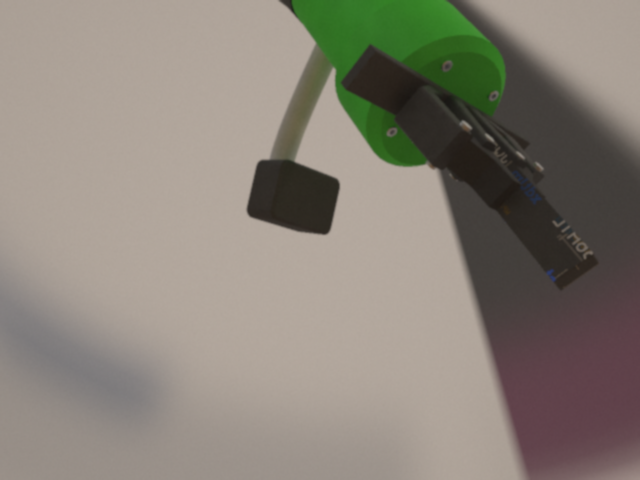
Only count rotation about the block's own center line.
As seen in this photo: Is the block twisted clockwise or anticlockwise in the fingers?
Clockwise
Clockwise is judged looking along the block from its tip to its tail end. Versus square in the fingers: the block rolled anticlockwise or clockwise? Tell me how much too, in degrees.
16° clockwise
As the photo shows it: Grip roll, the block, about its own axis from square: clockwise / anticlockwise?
Clockwise
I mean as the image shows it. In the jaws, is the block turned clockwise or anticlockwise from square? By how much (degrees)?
16° clockwise
